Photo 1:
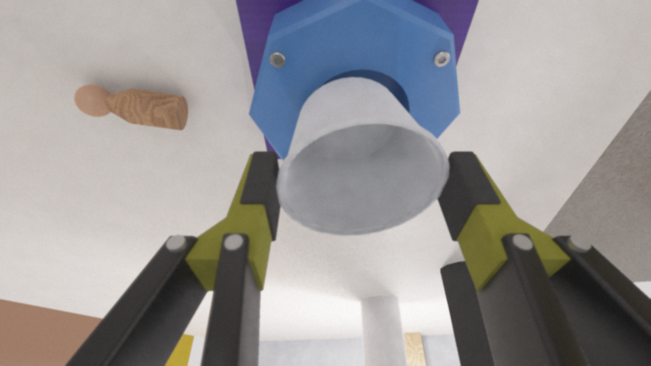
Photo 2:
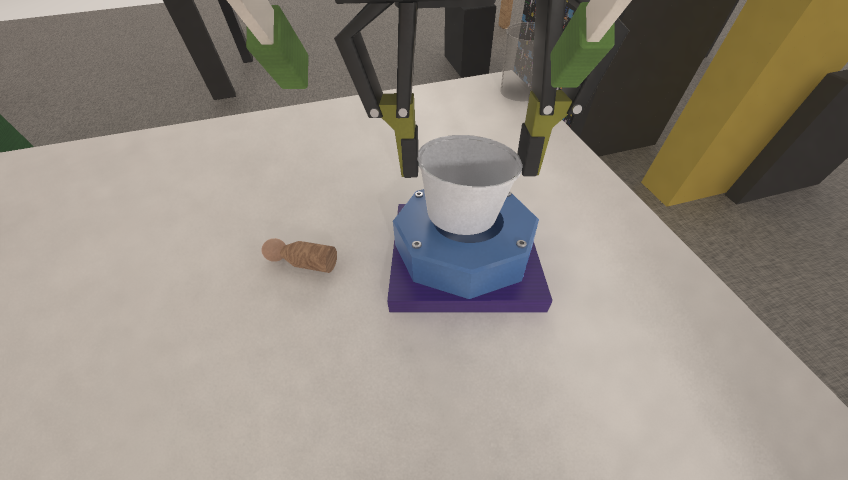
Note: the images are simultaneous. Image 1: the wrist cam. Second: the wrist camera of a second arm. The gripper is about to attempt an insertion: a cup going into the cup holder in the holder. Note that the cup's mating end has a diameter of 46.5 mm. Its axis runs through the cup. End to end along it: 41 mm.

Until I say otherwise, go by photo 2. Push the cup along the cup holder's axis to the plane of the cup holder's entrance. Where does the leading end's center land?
[461, 218]
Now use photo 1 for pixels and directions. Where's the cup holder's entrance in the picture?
[357, 118]
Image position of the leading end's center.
[348, 124]
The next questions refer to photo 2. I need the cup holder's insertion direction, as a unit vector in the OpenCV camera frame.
[0.03, 0.73, 0.68]
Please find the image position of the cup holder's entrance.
[468, 219]
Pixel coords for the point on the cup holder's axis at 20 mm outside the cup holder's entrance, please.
[469, 195]
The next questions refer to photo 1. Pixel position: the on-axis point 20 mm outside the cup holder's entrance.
[361, 145]
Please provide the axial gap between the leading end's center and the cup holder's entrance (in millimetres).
5.6
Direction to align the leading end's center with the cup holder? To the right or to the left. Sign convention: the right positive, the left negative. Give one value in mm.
4.5
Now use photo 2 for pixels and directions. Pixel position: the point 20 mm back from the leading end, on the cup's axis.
[465, 187]
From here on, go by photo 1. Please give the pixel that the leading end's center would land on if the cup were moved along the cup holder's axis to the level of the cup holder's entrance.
[348, 117]
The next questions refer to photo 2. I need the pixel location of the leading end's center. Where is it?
[461, 212]
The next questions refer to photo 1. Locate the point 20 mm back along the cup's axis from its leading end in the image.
[354, 153]
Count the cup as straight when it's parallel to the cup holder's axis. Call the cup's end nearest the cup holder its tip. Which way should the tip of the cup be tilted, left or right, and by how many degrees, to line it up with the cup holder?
Right, 4 degrees
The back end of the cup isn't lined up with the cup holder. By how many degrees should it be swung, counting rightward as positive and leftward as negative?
-4°
